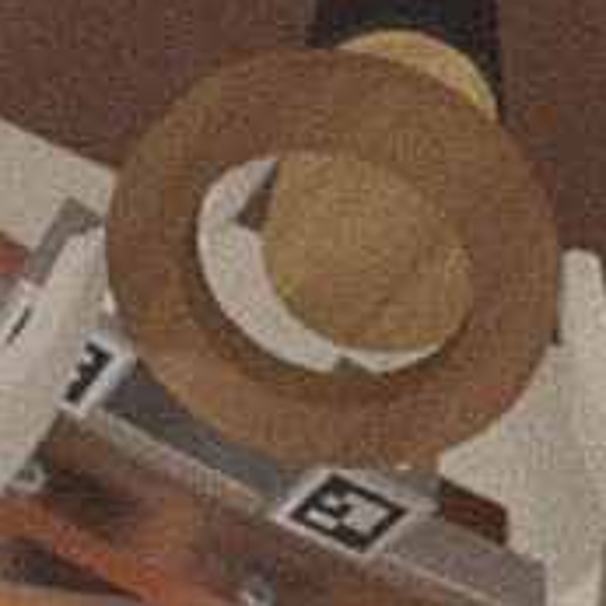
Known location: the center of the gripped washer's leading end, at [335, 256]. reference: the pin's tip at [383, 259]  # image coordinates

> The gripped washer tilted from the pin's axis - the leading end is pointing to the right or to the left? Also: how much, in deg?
7 deg right
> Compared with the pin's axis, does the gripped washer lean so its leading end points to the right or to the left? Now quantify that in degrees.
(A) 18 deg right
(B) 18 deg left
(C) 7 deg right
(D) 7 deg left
C
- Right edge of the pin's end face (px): [504, 273]
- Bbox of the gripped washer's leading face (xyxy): [127, 47, 559, 433]
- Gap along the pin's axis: 3.7 mm
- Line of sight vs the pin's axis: 34 deg
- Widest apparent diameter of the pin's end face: 244 px
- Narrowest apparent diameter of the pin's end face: 199 px
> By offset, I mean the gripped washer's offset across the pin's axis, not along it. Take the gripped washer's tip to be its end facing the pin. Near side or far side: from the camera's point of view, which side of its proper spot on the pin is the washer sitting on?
Near side
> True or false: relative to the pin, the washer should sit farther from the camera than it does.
True
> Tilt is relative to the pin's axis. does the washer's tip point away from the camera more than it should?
yes
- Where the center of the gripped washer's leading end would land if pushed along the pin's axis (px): [338, 237]
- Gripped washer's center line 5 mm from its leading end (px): [325, 280]
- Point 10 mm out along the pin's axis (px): [378, 315]
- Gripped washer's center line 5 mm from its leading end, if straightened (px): [331, 284]
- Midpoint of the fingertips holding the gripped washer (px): [330, 270]
